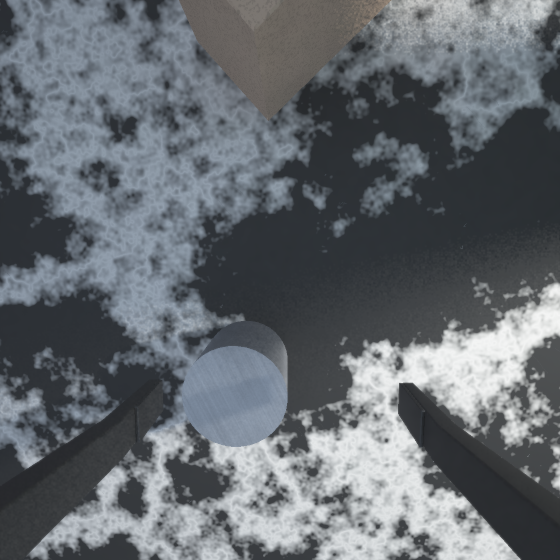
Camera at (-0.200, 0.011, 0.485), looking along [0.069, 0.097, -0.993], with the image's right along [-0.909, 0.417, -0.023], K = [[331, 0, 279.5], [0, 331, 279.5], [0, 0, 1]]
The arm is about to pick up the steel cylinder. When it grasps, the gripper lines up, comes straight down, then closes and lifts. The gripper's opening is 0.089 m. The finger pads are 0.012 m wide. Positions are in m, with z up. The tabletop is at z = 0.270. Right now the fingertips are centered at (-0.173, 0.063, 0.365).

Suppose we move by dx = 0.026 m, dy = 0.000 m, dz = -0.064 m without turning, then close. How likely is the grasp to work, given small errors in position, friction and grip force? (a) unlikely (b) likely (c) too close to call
b

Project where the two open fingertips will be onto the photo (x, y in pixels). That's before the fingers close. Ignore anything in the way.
(164, 360) and (318, 362)

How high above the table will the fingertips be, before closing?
0.032 m
